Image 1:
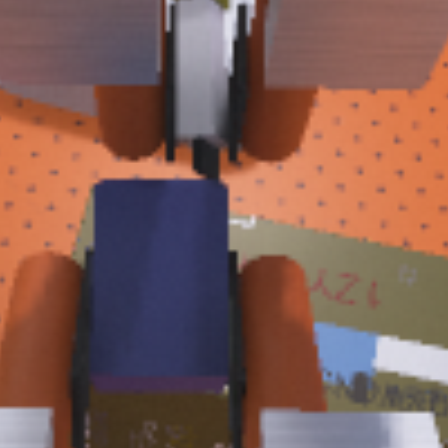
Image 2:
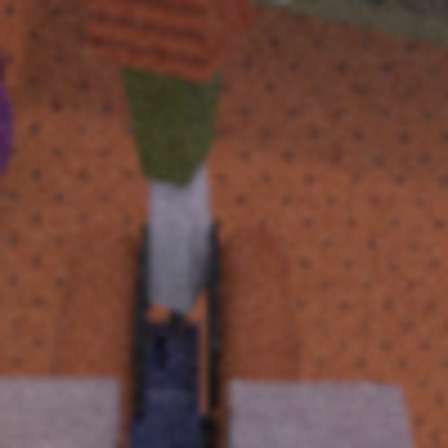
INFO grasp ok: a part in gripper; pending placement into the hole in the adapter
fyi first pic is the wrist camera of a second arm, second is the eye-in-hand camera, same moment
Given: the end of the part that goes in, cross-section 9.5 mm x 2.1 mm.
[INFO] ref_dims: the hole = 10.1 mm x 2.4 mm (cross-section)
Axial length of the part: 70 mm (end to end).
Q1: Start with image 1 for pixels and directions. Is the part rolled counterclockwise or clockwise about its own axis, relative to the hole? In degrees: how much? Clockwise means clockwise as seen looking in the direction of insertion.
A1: Can't tell exactly from this view: probably between 38° clockwise and 9° clockwise. A closer look or another angle would help.

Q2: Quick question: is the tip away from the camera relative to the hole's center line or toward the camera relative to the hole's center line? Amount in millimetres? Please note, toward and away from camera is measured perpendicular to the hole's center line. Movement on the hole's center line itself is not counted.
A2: away, 4 mm

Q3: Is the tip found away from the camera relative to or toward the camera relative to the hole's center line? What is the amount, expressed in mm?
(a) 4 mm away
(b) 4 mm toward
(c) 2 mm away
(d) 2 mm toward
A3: a

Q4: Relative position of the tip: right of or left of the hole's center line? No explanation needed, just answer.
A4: right

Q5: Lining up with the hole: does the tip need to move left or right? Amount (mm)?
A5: left, 4 mm

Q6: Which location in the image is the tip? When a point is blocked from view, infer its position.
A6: (205, 175)

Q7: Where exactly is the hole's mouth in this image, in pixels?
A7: (182, 196)

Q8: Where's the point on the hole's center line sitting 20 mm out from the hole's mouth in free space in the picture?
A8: (183, 85)

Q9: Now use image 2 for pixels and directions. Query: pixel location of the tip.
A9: (182, 312)

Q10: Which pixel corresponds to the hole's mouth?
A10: (158, 351)

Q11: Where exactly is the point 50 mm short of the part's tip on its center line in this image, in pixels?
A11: (174, 56)

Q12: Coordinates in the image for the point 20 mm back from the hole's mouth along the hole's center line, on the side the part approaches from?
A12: (158, 255)

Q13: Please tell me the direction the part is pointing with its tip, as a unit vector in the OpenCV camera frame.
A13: [0.00, 0.76, 0.65]

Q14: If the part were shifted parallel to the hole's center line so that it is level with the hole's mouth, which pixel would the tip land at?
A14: (182, 336)

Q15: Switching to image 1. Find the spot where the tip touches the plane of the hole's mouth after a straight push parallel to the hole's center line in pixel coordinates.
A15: (205, 203)

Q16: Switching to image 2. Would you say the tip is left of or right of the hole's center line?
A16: right

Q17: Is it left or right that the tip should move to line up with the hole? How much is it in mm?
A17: left, 4 mm
